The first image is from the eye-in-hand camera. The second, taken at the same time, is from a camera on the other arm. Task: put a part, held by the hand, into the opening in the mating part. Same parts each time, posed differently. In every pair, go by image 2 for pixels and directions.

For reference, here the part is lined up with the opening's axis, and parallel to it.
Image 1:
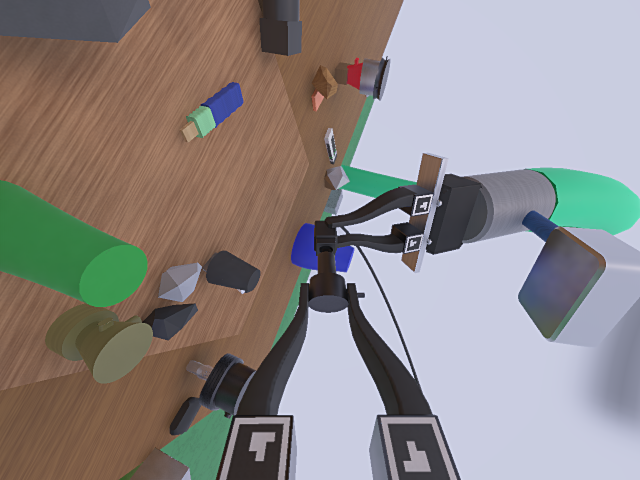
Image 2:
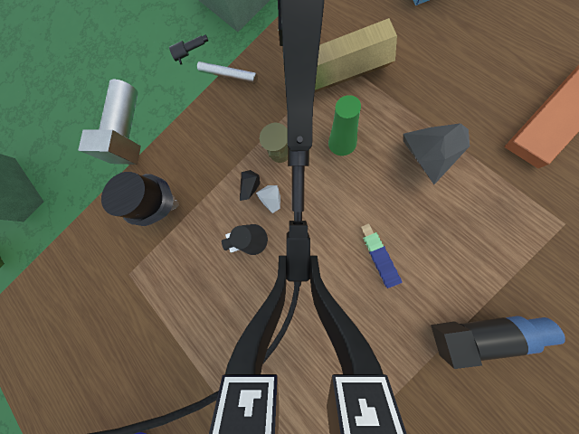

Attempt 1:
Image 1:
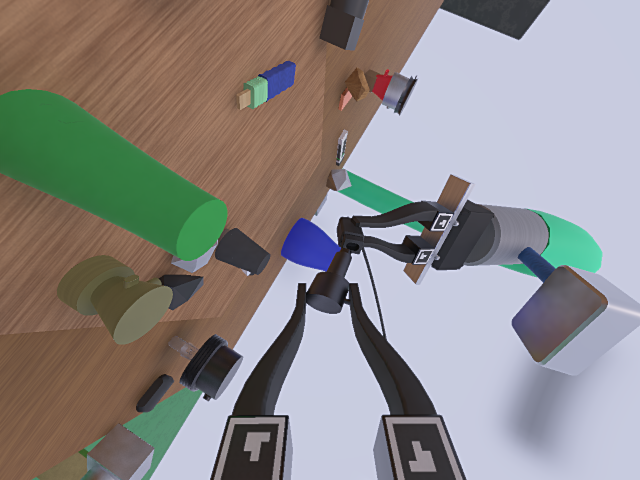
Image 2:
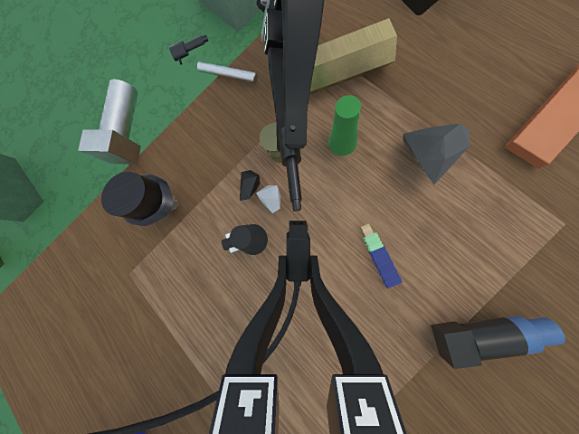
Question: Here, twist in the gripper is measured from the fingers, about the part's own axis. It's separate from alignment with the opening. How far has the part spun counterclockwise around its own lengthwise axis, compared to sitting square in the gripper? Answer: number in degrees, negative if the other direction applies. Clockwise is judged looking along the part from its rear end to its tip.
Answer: -5
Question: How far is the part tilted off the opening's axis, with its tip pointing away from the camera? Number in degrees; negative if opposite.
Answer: -18
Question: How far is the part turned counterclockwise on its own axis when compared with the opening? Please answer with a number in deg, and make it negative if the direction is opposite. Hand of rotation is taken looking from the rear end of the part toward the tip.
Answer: +7
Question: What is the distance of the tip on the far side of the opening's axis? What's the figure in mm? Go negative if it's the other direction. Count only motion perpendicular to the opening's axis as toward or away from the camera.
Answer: +5
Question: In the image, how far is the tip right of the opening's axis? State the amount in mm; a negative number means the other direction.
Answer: 0
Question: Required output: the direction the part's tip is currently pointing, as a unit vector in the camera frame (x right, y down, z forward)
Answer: [0.11, 0.99, -0.13]
